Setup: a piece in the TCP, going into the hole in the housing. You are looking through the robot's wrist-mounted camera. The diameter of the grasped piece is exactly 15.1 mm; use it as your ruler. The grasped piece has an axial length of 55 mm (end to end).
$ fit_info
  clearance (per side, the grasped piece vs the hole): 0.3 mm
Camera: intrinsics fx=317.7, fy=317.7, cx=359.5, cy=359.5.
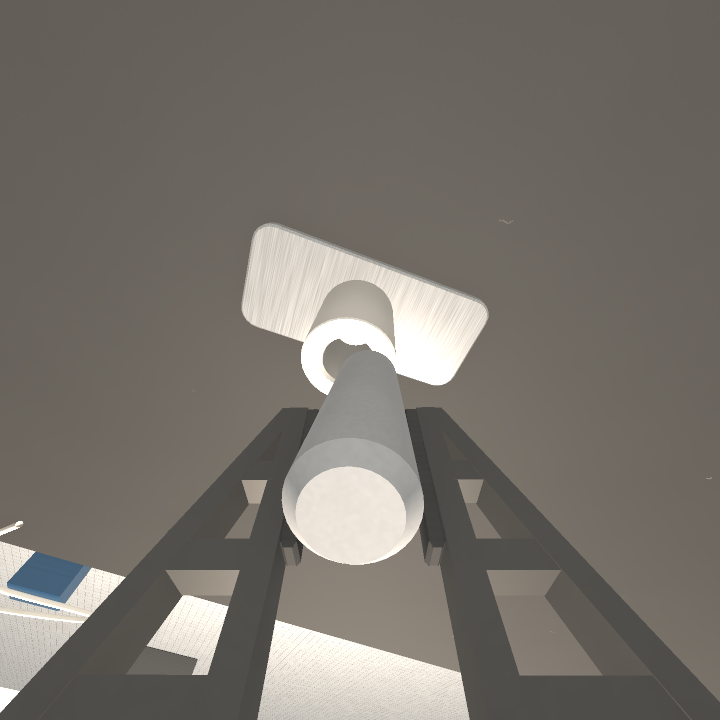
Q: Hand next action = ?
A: Swing the piece's rear end 18° away from the viewer, pivoting on its leading end. Shift the piece 6.0 mm to the left and 1.3 mm away from the viewer. Then guide it straight in.
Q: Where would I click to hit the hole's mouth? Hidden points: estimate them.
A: (348, 362)
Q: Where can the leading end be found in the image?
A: (368, 376)
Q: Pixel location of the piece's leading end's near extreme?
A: (371, 356)
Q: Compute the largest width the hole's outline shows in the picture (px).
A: 53
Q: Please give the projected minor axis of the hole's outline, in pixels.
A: 46
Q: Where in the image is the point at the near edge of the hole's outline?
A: (350, 338)
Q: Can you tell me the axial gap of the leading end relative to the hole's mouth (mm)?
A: 8.0
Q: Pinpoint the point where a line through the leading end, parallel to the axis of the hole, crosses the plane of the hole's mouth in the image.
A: (369, 361)
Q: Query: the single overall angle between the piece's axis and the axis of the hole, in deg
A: 18
